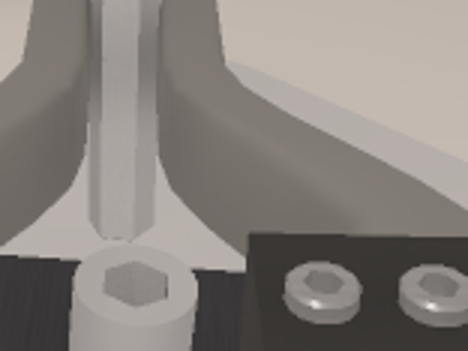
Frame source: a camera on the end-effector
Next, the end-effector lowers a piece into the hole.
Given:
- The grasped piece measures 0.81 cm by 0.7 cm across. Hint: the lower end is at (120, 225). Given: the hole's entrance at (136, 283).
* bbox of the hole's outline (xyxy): [103, 261, 168, 306]
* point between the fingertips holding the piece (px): (124, 34)
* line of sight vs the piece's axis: 55 deg
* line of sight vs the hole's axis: 51 deg
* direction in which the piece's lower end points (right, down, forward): [-0.01, 0.90, 0.43]
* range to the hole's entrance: 15.6 cm
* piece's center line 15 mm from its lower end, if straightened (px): (130, 121)
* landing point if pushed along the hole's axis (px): (117, 262)
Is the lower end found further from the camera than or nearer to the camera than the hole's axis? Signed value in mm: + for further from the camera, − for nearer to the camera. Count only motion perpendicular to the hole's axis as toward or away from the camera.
4
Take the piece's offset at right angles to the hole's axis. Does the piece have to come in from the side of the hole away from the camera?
Yes
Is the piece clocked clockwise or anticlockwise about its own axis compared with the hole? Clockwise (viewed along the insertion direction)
anticlockwise
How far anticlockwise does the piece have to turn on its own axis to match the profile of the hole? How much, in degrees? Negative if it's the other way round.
-22
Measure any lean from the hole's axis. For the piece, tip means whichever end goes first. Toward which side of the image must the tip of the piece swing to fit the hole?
Left
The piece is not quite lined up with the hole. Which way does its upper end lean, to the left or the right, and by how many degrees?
To the left, 3°
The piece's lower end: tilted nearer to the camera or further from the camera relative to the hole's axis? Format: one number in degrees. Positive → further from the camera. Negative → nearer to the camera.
-2
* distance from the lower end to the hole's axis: 4 mm
